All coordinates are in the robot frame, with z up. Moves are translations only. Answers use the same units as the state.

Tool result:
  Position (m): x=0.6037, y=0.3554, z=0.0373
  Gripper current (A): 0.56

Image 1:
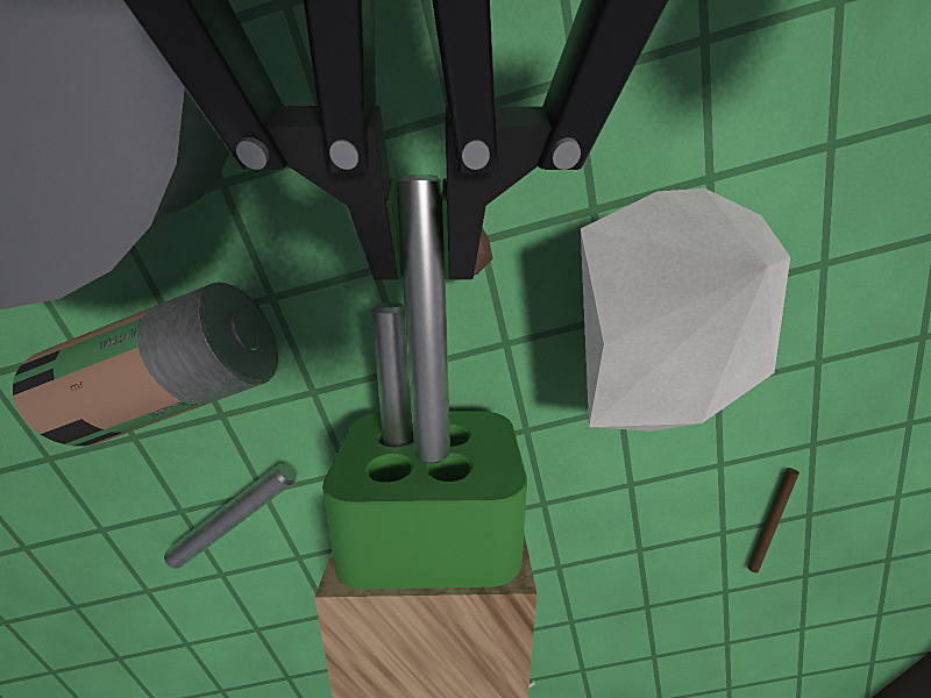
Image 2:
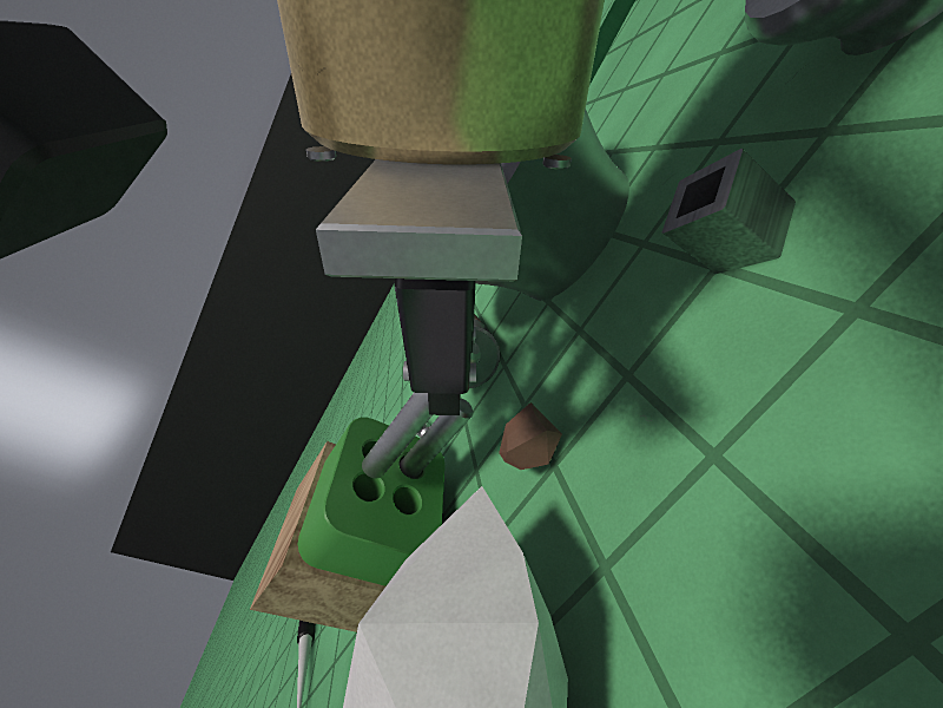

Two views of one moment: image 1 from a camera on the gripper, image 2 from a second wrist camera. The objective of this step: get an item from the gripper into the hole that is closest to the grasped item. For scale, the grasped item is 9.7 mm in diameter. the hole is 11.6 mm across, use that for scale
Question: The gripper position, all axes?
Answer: x=0.6037, y=0.3554, z=0.0373
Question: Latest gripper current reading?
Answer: 0.56 A
